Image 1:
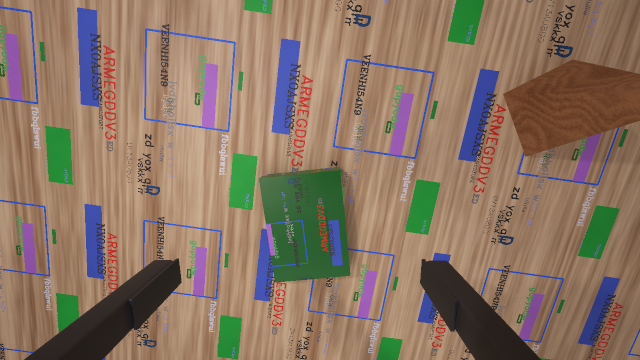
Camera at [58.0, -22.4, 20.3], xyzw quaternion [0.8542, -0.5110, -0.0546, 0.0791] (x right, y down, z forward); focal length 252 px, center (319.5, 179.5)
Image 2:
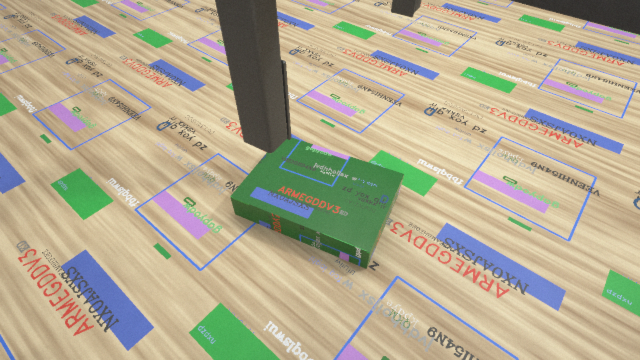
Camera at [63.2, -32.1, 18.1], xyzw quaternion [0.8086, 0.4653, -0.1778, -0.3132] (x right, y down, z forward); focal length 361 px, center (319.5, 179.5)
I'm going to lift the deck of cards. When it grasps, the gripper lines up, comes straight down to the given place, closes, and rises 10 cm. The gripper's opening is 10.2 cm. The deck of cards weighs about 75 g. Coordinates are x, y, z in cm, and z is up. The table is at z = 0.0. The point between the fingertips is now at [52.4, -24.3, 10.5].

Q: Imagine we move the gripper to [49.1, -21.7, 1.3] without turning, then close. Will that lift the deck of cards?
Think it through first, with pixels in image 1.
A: Open fingertips: [199, 227] and [326, 227]
Their height above the table: 1.3 cm
Way in: a finger hits the deck of cards at [328, 222].
Answer: No.

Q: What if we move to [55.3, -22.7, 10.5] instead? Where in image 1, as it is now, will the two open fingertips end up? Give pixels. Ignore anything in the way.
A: [170, 195] and [425, 194]

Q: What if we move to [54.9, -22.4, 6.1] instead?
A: [209, 180] and [387, 179]

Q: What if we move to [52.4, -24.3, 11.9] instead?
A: [160, 289] and [434, 290]

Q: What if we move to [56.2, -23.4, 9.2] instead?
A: [210, 178] and [437, 177]
